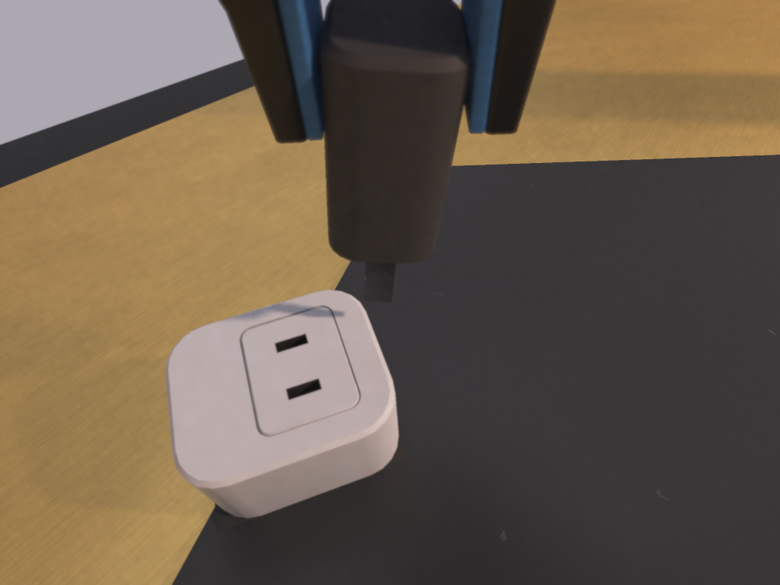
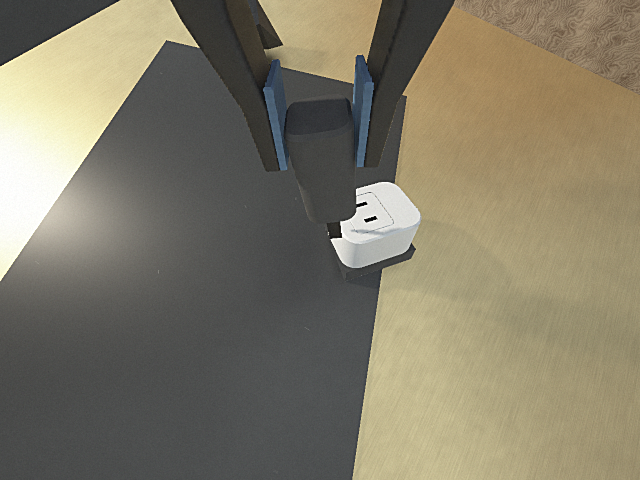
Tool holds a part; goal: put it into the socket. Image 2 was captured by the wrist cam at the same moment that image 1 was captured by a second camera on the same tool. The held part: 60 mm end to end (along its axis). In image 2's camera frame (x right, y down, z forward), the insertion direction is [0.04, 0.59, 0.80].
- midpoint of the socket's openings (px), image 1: (297, 365)
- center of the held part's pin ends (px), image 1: (377, 278)
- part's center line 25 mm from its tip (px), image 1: (383, 199)
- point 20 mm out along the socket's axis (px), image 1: (278, 318)
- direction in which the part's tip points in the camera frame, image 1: [-0.07, 0.62, 0.78]
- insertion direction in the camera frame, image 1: [0.04, 0.59, 0.80]
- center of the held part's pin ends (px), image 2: (335, 227)
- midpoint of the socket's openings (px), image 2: (365, 211)
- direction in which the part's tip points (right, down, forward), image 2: [0.15, 0.56, 0.82]
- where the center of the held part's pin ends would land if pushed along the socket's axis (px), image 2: (335, 237)
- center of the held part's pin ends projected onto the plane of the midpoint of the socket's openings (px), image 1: (379, 299)

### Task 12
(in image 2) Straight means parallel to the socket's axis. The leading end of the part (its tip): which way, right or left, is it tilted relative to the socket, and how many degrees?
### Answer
Right, 6°

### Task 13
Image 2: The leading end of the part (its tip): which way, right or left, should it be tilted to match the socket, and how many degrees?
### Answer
Left, 6°

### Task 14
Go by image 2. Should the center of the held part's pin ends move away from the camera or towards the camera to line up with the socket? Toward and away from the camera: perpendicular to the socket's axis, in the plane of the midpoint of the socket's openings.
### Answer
away

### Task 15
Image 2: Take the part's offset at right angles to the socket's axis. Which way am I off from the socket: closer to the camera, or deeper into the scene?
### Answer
Closer to the camera.

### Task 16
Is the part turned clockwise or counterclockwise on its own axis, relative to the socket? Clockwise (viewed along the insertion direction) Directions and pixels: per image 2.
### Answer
clockwise

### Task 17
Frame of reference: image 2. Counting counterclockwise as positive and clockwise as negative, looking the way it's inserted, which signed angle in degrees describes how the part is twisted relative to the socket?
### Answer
-19°

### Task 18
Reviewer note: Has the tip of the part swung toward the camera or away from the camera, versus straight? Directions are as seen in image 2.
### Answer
The tip has swung 3° away from the camera.

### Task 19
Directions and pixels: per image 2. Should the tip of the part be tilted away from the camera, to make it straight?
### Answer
No

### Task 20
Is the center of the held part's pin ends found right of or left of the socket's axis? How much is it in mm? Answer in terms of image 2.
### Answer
16 mm left
